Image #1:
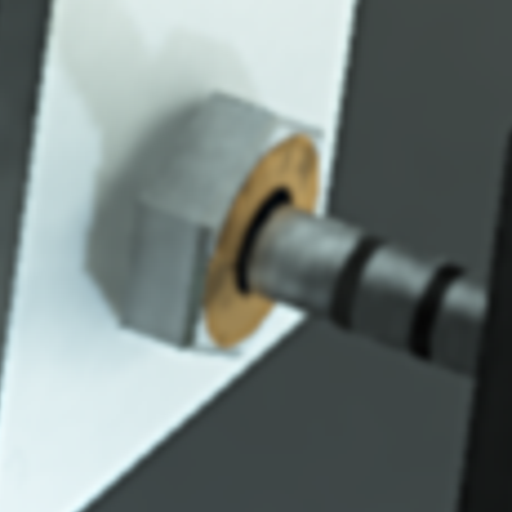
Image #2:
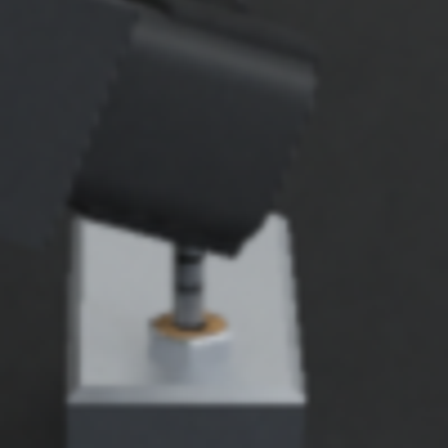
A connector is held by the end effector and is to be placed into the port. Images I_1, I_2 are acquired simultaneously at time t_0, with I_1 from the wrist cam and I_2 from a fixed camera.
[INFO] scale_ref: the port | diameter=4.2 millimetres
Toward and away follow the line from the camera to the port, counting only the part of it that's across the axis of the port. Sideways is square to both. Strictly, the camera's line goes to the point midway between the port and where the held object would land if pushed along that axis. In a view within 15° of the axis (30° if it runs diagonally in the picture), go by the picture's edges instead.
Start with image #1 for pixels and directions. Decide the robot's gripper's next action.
It's lined up and straight, so push it straight in.
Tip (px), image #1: (263, 246)
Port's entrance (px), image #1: (263, 239)
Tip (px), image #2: (188, 323)
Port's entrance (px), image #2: (190, 324)
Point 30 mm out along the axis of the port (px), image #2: (194, 68)
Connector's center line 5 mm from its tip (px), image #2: (188, 281)
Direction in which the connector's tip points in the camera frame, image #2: [-0.05, 0.94, 0.33]
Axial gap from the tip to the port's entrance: 0.2 mm
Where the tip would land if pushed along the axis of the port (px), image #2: (187, 324)
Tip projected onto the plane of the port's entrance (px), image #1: (259, 244)
